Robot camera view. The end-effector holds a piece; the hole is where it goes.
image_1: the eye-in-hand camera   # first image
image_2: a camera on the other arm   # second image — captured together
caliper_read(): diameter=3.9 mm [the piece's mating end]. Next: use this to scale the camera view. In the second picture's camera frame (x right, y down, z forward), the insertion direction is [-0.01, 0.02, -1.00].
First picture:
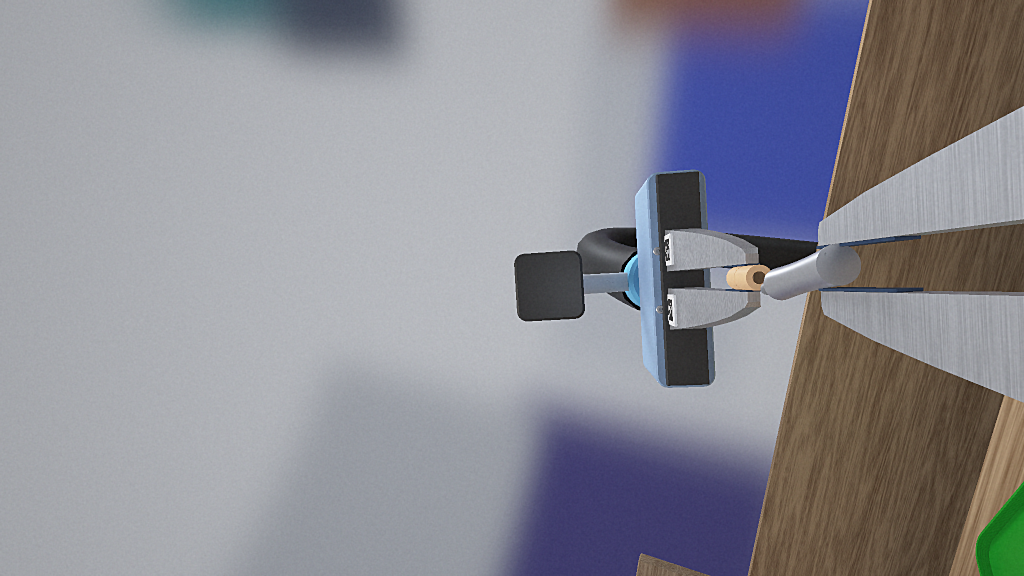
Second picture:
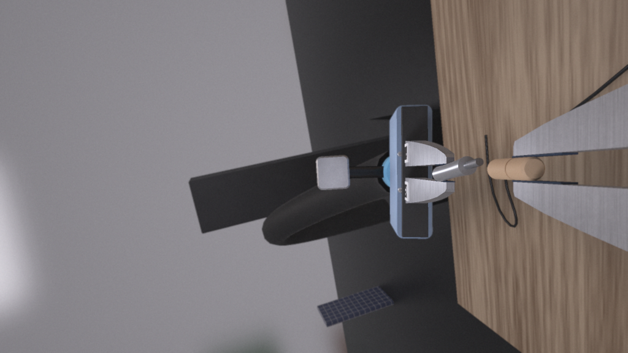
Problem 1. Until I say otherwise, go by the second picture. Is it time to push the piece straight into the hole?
Not yet. Swing the piece's rear end 7° up in the image, pivoting on its tip. Move the piece 3.4 mm down in the image and 1.7 mm farther from the camera. Then guide it straight in.
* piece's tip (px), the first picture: (766, 288)
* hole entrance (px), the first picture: (759, 277)
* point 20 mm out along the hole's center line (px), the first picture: (782, 277)
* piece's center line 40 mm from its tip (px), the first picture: (823, 269)
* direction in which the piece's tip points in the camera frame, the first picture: [0.13, 0.11, 0.99]
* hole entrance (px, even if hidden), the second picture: (497, 169)
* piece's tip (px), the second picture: (479, 161)
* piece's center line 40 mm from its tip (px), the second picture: (445, 172)
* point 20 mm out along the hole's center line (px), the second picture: (475, 169)
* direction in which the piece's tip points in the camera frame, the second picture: [0.00, -0.11, -0.99]
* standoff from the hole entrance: 11.7 mm
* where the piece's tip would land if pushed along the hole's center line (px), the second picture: (493, 161)
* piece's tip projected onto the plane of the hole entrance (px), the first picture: (754, 288)

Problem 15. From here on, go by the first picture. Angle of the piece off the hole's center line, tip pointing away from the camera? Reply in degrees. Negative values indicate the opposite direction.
1
